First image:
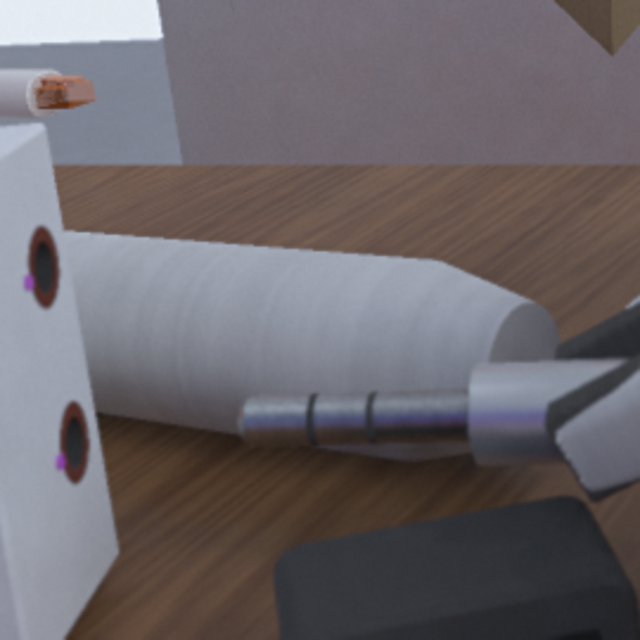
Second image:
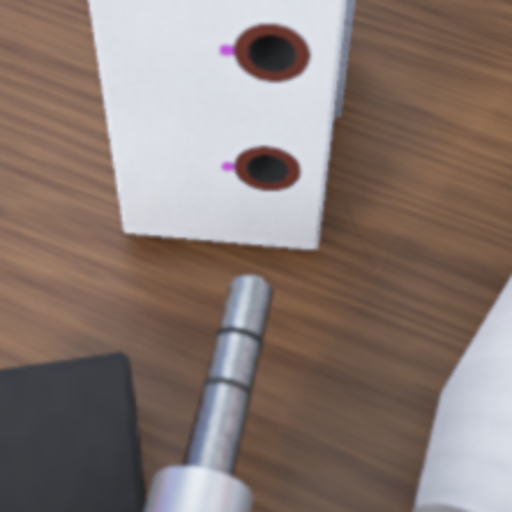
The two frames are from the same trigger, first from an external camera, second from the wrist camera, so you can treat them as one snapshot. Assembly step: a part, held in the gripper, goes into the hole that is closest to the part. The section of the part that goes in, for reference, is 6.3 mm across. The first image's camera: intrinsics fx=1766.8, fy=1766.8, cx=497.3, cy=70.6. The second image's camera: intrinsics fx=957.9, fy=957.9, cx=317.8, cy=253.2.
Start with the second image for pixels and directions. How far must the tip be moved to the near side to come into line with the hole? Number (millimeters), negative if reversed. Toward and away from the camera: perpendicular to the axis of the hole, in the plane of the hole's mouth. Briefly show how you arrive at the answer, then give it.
The second image: tip at [252, 284], hole at [267, 169]
The first image: tip at [244, 421], hole at [74, 442]
Let g be the gap along the axis, d the offset away from the second image's camera, and s the offset to the right in the second image
s ≈ -0.1 mm
In the second image it looks 16.0 mm out along the axis: 0.75 g + 0.66 d = 16.0
In the first image it looks -0.9 mm across the axis (down is positive): 0.95 d - 0.32 s = -0.9
Solving: g = 22.2 mm, d = -1.0 mm
Final answer: -1.0
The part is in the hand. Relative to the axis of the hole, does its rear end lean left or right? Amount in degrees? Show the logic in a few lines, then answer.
Tip at [252, 284]
30 mm back along its center line: [203, 488]
If it were straight, that would be at [226, 490]
The difference has a component of 23.5 px left
At about 8.4 px/mm, that's 23.5 / 8.4 = 2.8 mm
Its rear end leans asin(2.8 / 30) = 5° that way, so its tip points right
Final answer: left, 5°
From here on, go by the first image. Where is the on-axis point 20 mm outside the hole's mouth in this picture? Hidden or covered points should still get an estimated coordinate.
[228, 430]
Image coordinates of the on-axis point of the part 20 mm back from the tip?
[399, 417]
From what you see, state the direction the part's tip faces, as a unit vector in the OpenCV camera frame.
[-0.98, 0.07, 0.20]
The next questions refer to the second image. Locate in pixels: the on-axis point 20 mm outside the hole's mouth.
[254, 275]
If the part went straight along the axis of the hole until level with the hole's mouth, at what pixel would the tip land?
[267, 164]
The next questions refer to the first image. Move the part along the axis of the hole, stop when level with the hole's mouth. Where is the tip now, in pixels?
[73, 435]
